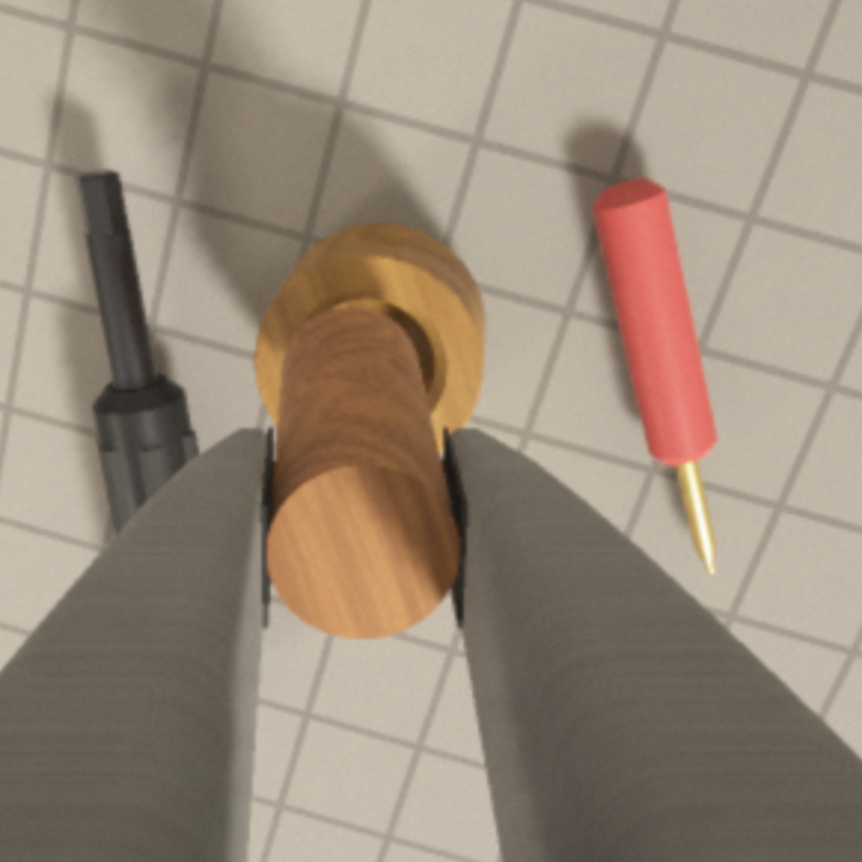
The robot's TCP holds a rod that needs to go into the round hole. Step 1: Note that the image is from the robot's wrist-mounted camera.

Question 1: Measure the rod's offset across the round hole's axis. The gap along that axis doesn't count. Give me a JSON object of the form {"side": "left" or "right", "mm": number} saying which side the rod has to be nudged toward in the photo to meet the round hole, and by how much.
{"side": "right", "mm": 2.3}
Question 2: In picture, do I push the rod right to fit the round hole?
Yes
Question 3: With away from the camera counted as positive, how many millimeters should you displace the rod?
1.1 mm
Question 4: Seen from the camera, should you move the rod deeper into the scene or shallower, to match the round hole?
Deeper
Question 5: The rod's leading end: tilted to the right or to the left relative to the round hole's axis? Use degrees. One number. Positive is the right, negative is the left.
-7
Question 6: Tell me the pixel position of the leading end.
[350, 373]
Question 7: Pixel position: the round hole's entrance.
[367, 368]
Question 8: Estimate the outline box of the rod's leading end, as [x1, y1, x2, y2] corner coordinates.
[281, 307, 418, 438]
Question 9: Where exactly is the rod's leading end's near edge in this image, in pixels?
[371, 310]
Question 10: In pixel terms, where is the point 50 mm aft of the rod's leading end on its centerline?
[359, 500]
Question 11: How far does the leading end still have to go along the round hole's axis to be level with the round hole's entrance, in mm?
8.6 mm
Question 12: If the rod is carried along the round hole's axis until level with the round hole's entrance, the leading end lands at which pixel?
[356, 357]
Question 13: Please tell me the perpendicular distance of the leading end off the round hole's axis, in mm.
2.5 mm
